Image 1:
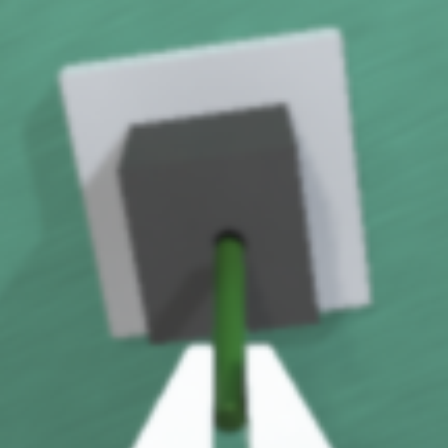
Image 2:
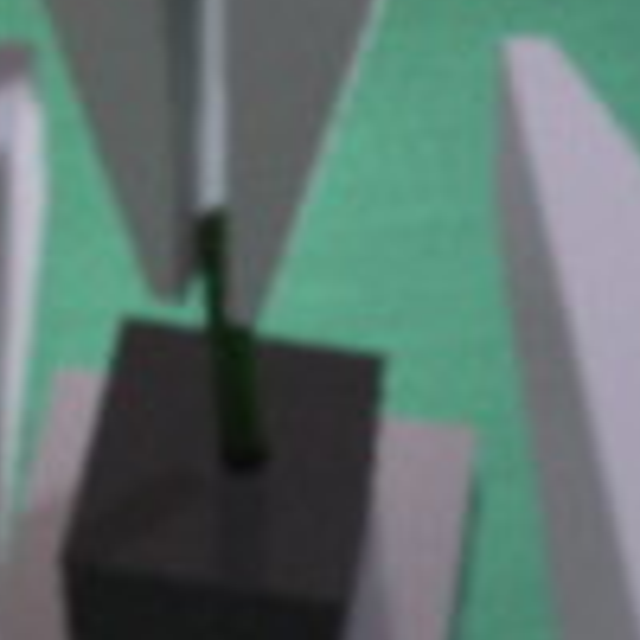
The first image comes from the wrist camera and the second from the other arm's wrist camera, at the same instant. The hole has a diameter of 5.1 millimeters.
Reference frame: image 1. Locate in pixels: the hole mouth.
(229, 246)
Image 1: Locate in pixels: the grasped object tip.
(228, 252)
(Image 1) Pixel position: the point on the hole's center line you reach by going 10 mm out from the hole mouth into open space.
(230, 269)
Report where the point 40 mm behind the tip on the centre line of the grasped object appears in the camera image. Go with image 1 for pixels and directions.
(229, 408)
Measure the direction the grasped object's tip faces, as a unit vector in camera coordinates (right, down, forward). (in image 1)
[0.00, -0.47, 0.88]
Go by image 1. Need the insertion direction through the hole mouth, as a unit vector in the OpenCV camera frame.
[0.00, -0.34, 0.94]
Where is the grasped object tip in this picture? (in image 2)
(240, 436)
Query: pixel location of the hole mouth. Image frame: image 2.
(241, 452)
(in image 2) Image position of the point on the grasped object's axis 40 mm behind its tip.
(222, 240)
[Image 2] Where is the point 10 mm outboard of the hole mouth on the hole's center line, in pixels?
(242, 398)
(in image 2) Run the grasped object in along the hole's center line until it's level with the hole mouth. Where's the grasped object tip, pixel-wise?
(240, 451)
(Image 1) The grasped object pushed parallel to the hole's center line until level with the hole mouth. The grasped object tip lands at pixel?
(228, 245)
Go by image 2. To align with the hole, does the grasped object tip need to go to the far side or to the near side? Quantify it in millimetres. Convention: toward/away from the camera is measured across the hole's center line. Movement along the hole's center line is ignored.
near side, 0.2 mm
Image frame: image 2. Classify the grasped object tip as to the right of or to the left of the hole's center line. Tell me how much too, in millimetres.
left, 0.1 mm
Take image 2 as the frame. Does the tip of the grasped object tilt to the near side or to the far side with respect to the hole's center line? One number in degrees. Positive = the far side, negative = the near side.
7.6
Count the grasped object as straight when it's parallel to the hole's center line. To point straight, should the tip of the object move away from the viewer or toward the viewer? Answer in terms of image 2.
toward
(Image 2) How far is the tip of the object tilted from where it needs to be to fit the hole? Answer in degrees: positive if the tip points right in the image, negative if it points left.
+2.6°
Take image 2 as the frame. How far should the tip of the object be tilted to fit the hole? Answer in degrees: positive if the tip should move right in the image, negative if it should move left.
-2.6°
